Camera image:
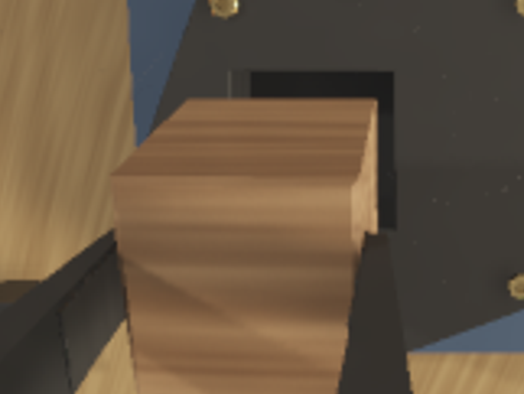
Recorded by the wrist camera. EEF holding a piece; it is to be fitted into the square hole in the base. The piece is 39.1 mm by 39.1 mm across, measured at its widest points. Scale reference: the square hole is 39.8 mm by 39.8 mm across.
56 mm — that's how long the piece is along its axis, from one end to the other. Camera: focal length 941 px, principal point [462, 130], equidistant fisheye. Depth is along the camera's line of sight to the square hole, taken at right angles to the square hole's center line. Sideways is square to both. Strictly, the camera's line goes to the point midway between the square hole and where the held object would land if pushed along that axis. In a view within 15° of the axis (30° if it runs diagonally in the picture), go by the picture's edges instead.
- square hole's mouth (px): [312, 151]
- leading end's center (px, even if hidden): [284, 187]
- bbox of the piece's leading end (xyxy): [195, 103, 372, 268]
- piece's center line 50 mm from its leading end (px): [243, 283]
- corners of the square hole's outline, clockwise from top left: [229, 71], [393, 71], [394, 228], [237, 226]
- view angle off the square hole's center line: 17°
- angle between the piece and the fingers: 1°
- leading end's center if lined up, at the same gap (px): [294, 192]
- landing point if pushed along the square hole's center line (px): [304, 147]
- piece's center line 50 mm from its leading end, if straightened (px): [241, 281]
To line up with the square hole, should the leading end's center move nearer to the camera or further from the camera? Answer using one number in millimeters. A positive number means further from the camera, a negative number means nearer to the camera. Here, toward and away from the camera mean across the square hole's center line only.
0
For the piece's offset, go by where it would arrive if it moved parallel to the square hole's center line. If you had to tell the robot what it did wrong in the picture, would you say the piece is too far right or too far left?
I'd say it's too far left.
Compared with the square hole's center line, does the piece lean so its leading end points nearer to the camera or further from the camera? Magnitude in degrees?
0°
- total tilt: 1°
